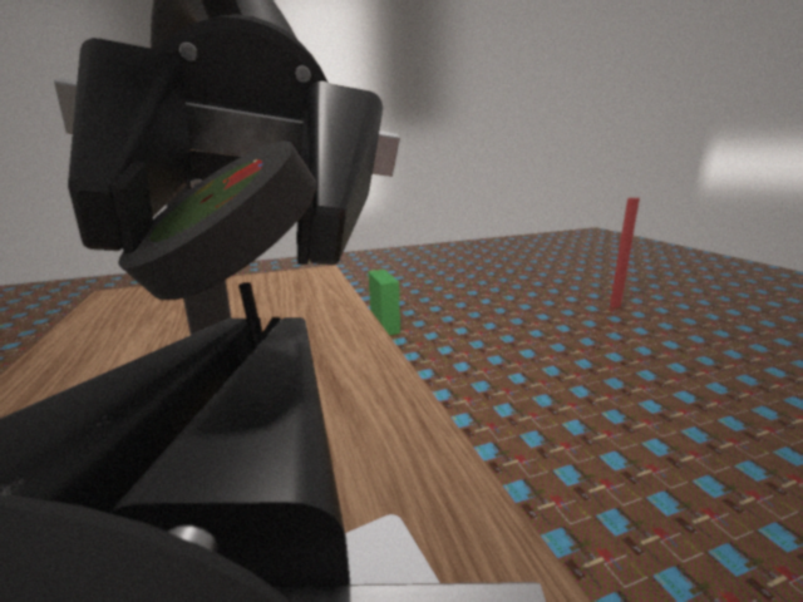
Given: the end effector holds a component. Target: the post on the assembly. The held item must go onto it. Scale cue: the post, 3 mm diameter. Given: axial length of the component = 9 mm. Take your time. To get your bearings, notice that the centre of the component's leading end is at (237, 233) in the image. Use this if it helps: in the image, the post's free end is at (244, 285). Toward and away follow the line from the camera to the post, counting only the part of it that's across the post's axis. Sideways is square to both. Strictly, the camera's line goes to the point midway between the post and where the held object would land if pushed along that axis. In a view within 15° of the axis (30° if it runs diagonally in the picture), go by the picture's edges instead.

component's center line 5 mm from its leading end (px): (221, 215)
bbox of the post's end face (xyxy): [238, 281, 251, 288]
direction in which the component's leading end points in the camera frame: [0.44, 0.68, 0.58]
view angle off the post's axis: 62 deg
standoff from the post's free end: 12.4 mm
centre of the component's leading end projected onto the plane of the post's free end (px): (247, 282)
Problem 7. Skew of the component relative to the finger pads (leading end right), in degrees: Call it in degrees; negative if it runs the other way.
38
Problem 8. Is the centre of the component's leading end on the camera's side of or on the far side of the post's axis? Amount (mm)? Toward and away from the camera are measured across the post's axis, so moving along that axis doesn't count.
far side, 1.0 mm
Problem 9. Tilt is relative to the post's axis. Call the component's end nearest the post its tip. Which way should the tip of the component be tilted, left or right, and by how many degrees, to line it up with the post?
Left, 27 degrees
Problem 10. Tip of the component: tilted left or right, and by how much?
Right by 27°
